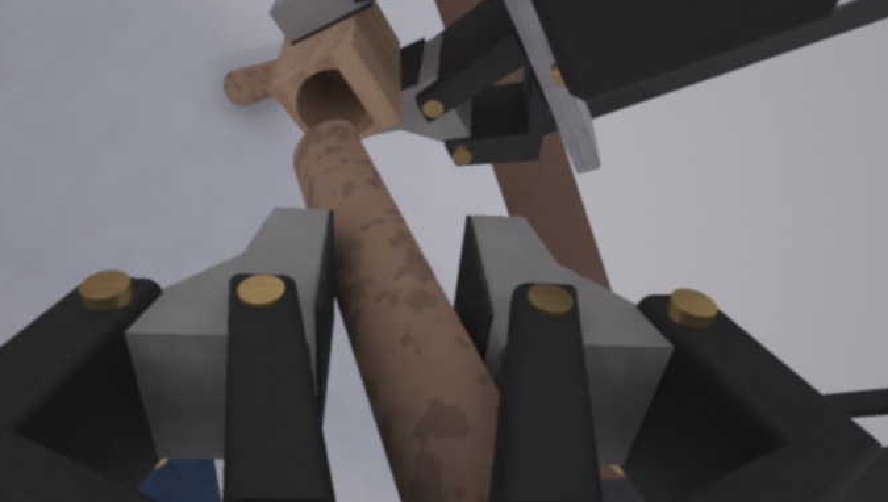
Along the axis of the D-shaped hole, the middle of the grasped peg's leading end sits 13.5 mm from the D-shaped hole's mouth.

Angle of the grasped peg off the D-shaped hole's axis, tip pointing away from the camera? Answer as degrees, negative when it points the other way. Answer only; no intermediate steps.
10

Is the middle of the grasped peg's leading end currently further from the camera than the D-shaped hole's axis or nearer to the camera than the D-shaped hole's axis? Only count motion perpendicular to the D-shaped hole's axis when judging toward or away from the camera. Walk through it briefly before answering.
Tip at [335, 159], D-shaped hole at [336, 105]
Gap along the axis ≈ 13.5 mm
Pushed straight in, it lands at [340, 119]
Its miss has a component of 12.8 px further from the camera
Scale that way ≈ 4.23 px/mm
Offset = 12.8 / 4.23 = 3.0 mm
Answer: further

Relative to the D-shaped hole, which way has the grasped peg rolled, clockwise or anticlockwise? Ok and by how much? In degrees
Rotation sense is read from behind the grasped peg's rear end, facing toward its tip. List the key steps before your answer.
Across its tip, its midline runs from [303, 169] to [367, 148]
Matched to the D-shaped hole, that would run from [308, 178] to [363, 140]
So it's rolled about 18° clockwise
Answer: clockwise, 18°

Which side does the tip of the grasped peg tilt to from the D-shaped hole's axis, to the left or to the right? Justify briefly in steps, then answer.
Tip at [335, 159]
50 mm back along its center line: [423, 354]
If it were straight, that would be at [308, 401]
The difference has a component of 105.7 px to the right
At about 8.15 px/mm, that's 105.7 / 8.15 = 13.0 mm
Its rear end leans asin(13.0 / 50) = 15° that way, so its tip points to the left
Answer: left

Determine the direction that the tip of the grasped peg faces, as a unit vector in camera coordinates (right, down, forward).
[-0.30, -0.56, 0.77]

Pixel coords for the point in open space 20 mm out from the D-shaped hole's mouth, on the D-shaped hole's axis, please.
[329, 167]
